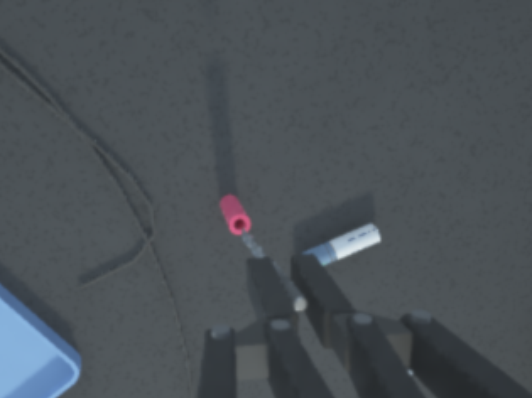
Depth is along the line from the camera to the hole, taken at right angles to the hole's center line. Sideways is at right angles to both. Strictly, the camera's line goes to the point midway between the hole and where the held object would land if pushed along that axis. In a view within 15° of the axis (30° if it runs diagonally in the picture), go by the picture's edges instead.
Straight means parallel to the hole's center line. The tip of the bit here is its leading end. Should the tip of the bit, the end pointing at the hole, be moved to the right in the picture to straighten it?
Yes

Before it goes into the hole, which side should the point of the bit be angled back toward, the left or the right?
It should be angled back toward the right.

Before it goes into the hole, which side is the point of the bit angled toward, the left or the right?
It's angled toward the left.

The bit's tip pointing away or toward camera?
toward

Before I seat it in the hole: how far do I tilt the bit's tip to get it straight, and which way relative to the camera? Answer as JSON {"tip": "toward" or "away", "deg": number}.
{"tip": "away", "deg": 4.4}
